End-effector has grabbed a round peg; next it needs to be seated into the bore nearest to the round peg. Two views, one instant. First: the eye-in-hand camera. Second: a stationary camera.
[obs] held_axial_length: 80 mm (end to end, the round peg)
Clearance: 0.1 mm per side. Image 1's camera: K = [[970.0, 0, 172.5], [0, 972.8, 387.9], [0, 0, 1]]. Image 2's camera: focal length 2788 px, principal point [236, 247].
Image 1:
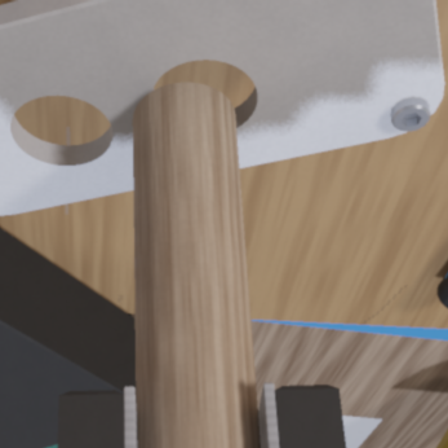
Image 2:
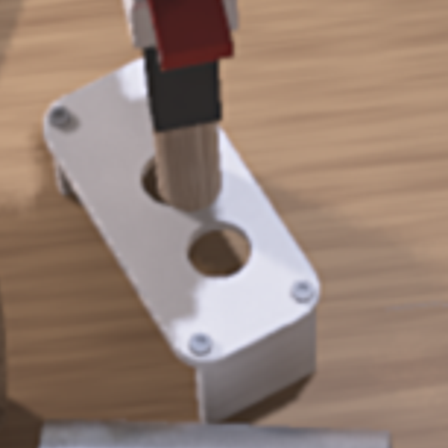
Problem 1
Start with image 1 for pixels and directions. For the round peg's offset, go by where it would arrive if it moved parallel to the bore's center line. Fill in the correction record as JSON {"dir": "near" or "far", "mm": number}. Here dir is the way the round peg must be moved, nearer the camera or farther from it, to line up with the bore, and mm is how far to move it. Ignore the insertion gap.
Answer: {"dir": "near", "mm": 4}
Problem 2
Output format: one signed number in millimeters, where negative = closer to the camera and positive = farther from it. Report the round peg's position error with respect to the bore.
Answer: 4
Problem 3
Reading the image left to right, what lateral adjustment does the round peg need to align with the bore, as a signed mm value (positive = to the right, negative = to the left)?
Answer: +3 mm
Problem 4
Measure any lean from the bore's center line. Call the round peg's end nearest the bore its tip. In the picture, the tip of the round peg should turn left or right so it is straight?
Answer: right
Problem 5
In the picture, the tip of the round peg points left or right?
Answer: left
